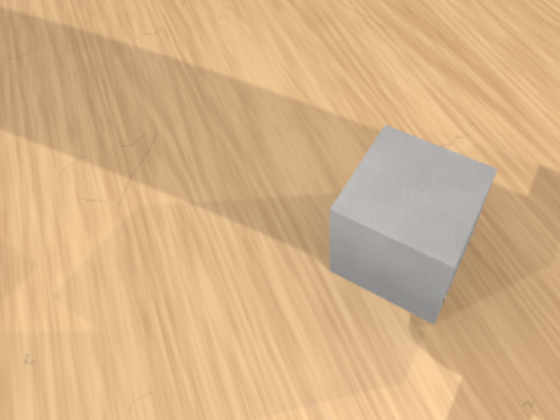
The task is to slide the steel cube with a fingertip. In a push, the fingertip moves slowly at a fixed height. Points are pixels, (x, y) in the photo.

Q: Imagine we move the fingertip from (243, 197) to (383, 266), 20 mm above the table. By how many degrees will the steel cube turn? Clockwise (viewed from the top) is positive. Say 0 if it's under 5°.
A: -24
